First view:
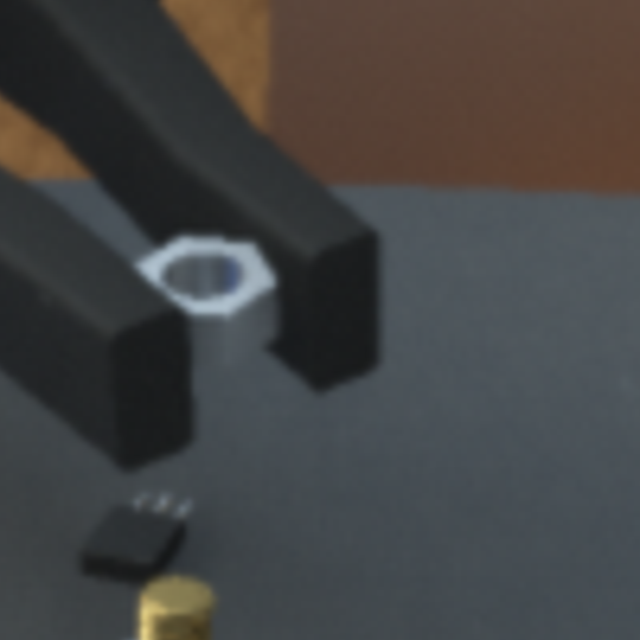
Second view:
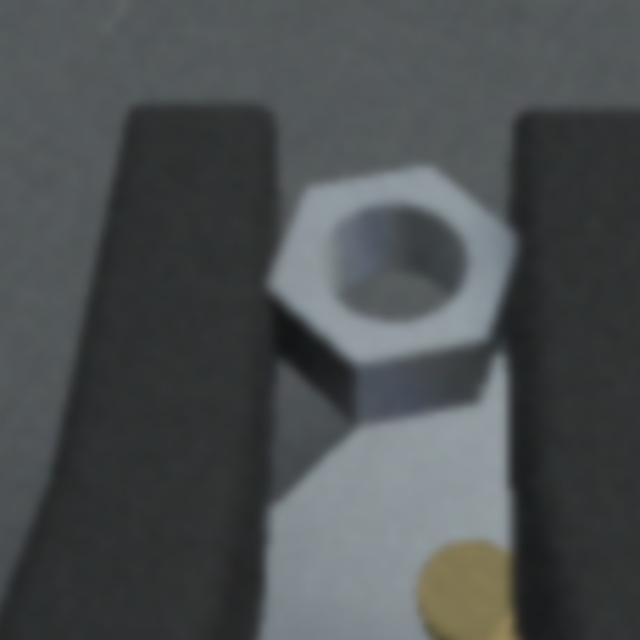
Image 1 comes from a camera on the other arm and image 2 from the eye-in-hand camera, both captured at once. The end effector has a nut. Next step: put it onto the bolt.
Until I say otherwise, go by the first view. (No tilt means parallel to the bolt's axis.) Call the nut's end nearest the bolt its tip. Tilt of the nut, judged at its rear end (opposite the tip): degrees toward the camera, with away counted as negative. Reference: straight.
11°
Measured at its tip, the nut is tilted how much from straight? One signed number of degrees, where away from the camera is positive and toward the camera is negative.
+11°
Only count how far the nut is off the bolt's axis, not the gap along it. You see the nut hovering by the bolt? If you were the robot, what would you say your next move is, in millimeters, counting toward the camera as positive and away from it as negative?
-3 mm
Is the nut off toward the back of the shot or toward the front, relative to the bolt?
Toward the front
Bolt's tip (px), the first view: (177, 594)
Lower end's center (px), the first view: (206, 331)
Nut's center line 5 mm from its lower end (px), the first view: (204, 290)
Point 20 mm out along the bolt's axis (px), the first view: (184, 427)
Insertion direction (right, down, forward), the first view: [0.04, 0.85, 0.53]
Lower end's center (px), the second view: (393, 330)
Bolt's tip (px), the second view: (469, 588)
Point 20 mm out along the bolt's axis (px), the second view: (426, 467)
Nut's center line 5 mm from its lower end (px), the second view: (394, 280)
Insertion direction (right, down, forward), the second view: [0.17, 0.53, 0.83]
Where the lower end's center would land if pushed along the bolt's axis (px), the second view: (467, 545)
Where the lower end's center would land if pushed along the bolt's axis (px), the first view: (194, 607)
